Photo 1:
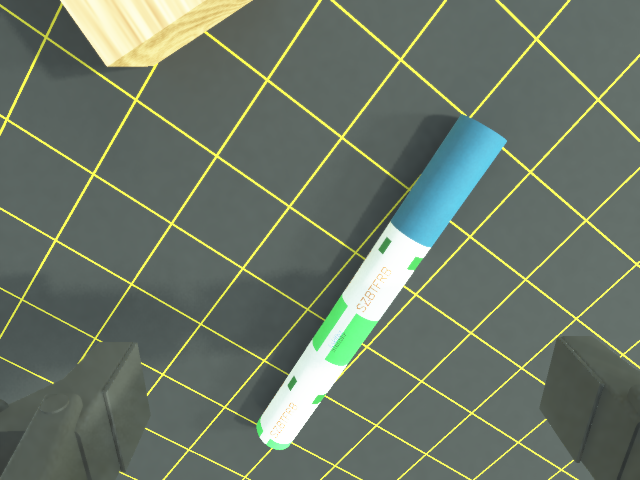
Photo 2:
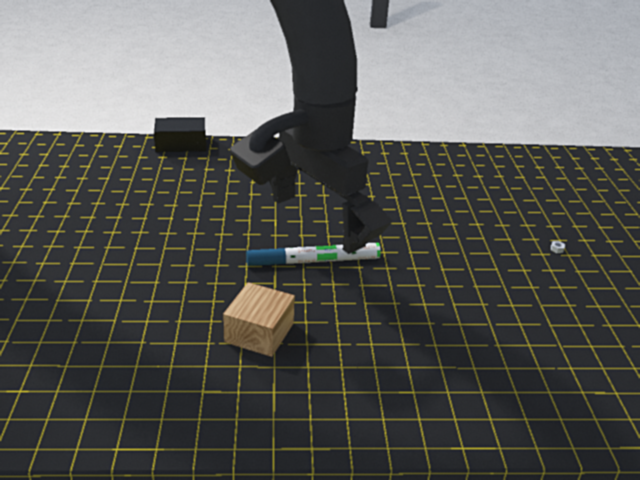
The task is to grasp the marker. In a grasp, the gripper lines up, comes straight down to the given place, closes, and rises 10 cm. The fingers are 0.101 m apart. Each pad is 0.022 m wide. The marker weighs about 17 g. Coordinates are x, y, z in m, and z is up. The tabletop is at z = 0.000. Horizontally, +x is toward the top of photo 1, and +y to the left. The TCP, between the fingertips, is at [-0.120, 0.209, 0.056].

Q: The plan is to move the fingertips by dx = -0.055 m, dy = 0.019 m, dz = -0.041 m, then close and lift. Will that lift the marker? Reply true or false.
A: false

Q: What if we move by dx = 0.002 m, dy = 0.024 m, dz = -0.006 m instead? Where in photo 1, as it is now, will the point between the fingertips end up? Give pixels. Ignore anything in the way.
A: [255, 356]
